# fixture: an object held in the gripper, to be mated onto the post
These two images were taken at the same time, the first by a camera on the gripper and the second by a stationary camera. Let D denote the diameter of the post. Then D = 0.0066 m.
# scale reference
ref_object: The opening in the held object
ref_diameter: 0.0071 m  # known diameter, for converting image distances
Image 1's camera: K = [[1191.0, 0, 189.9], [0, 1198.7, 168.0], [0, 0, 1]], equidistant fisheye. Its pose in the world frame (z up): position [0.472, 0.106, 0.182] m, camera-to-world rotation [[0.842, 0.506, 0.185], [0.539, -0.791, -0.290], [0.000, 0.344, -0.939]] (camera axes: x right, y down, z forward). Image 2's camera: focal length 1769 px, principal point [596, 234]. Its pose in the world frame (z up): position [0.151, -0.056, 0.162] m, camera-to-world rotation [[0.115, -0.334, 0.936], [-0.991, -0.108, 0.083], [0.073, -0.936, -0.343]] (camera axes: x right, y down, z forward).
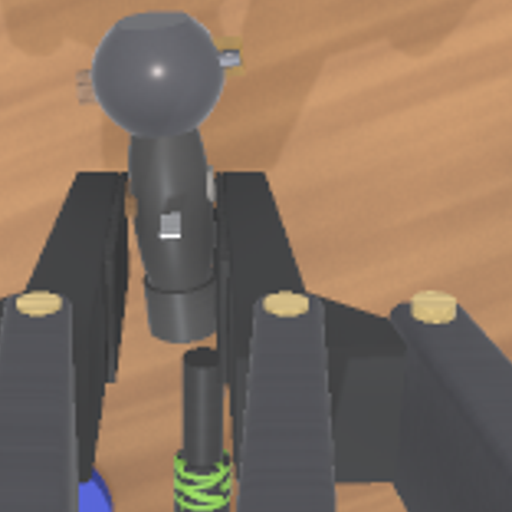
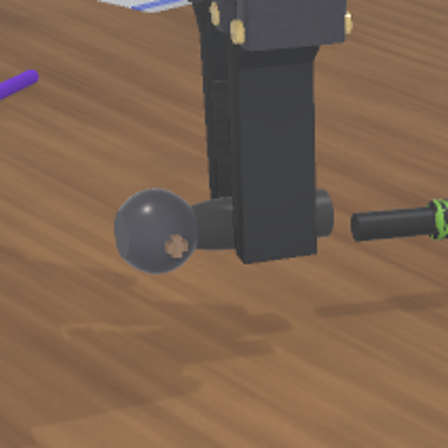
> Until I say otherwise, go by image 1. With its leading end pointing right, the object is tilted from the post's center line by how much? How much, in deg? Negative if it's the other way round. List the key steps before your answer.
Leading end at [185, 326]
30 mm back along its center line: [164, 133]
If it were straight, that would be at [185, 131]
The difference has a component of 20.7 px left
At about 7.26 px/mm, that's 20.7 / 7.26 = 2.9 mm
Its rear end leans asin(2.9 / 30) = 6° that way, so its leading end points right
Answer: 6
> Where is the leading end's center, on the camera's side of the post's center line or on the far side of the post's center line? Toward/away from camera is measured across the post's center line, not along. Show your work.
Image 1: leading end at [185, 326], post at [203, 357]
Image 2: leading end at [325, 212], post at [355, 227]
Let g be the gap along the axis, d the offset away from image 1's camera, and s the offset to the right in image 1
s ≈ -2.7 mm
In image 1 it looks 4.5 mm out along the axis: 0.87 g + 0.49 d = 4.5
In image 2 it looks -3.9 mm across the axis (down is positive): 0.93 d - 0.37 s = -3.9
Solving: g = 8.1 mm, d = -5.3 mm
Answer: Camera's side
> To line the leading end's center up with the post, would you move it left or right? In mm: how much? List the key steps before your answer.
Leading end at [185, 326], post at [203, 357]
Gap along the axis ≈ 8.1 mm
Pushed straight on, it lands at [185, 374]
Its miss has a component of 17.9 px left
Scale that way ≈ 6.57 px/mm
Offset = 17.9 / 6.57 = 2.7 mm
Answer: Right, 2.7 mm
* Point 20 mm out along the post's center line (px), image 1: [204, 237]
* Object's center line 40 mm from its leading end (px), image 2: [149, 232]
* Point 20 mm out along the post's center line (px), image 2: [269, 235]
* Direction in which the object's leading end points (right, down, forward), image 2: [0.85, -0.11, 0.52]
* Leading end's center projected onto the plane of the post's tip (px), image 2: [359, 209]
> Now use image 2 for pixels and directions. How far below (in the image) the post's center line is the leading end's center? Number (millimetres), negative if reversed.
-3.9
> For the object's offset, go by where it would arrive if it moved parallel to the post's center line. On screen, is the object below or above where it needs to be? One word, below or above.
above
